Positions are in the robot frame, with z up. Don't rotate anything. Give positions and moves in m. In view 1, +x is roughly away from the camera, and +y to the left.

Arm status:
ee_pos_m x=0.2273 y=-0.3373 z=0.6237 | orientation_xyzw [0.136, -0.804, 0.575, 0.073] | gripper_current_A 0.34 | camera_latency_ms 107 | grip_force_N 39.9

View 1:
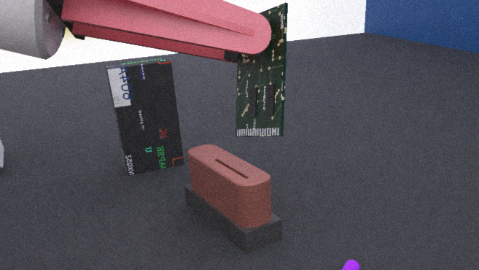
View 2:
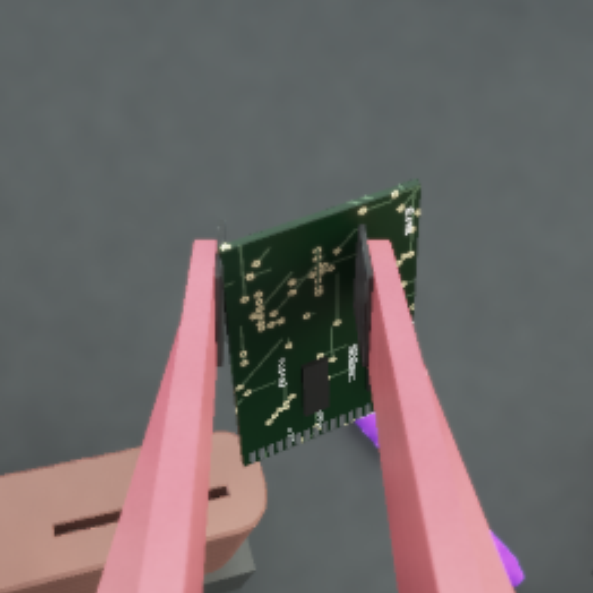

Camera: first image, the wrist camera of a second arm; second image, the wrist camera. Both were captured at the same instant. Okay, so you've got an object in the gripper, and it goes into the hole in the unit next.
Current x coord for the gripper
0.2273
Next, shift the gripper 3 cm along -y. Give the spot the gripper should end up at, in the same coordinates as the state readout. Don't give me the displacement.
x=0.2273 y=-0.3673 z=0.6237
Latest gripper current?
0.34 A
